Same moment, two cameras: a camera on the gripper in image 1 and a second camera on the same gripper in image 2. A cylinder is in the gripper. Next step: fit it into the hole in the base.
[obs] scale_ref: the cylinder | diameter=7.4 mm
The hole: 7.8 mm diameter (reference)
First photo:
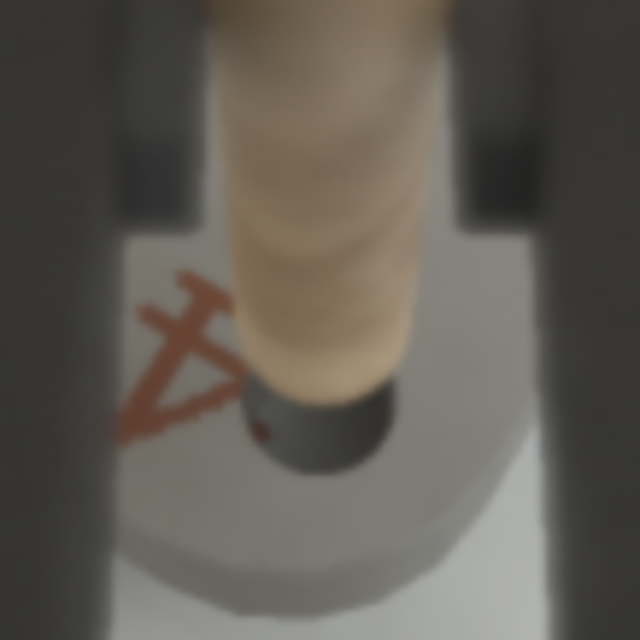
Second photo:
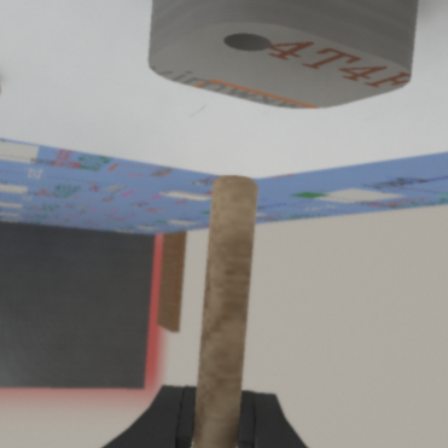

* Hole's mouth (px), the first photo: [319, 398]
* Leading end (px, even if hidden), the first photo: [323, 324]
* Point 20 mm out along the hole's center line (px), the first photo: [320, 289]
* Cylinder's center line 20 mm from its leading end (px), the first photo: [325, 181]
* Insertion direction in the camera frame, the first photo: [0.00, 0.39, 0.92]
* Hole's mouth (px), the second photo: [247, 42]
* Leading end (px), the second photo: [236, 177]
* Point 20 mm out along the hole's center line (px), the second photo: [237, 167]
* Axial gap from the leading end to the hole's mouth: 21.9 mm
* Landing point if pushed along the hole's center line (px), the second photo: [247, 37]
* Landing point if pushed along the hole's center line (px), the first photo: [321, 439]
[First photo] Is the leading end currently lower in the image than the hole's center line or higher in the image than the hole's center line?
Lower
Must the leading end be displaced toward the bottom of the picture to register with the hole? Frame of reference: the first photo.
No
